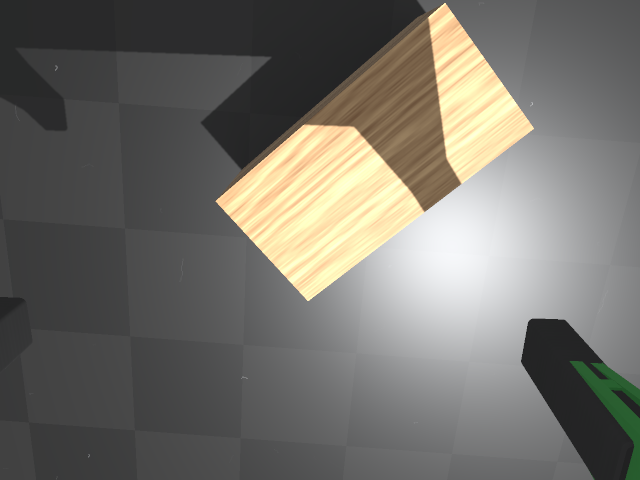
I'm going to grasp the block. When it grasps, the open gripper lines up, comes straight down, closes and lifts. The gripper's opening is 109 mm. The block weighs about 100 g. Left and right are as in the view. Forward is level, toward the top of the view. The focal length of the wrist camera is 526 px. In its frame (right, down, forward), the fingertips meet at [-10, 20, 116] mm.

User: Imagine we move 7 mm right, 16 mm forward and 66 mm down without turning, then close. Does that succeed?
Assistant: Yes.

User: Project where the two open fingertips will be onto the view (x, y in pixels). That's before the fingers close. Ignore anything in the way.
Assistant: [151, 183] and [482, 196]

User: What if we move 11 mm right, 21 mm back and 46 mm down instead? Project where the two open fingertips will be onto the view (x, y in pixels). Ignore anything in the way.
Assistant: [156, 311] and [500, 325]

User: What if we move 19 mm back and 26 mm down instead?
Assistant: [92, 338] and [482, 353]
